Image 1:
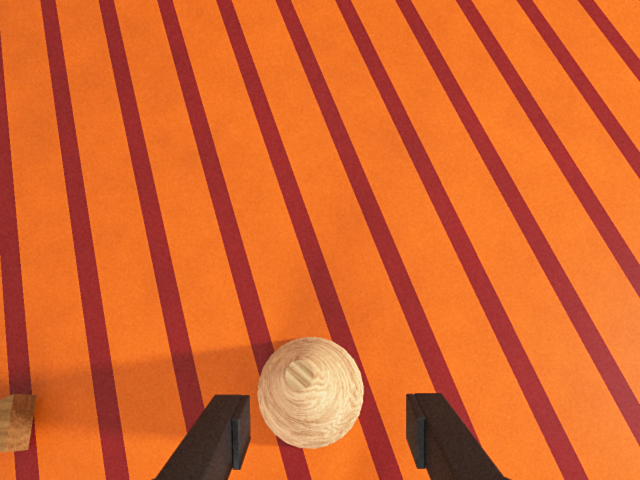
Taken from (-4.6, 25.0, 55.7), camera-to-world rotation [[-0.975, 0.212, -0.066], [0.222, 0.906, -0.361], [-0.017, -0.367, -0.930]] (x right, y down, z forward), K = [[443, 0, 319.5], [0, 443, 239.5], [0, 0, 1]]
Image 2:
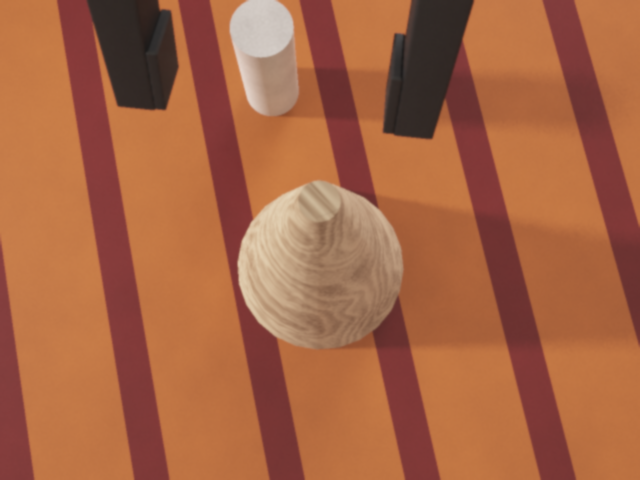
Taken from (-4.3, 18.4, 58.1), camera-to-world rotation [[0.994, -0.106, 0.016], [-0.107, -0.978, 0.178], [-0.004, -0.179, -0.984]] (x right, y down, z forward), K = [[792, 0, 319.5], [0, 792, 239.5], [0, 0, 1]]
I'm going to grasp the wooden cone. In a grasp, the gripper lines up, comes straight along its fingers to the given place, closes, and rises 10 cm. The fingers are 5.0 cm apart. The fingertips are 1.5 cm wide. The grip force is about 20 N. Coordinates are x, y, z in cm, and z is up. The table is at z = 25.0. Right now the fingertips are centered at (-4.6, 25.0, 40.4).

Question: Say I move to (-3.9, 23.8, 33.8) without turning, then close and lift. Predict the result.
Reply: It's held firmly, and lifts cleanly.

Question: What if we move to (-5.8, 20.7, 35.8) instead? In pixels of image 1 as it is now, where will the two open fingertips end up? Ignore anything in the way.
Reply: (276, 310) and (386, 309)

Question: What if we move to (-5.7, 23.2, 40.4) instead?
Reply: (272, 352) and (420, 351)

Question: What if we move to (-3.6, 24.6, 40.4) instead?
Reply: (216, 410) and (370, 409)
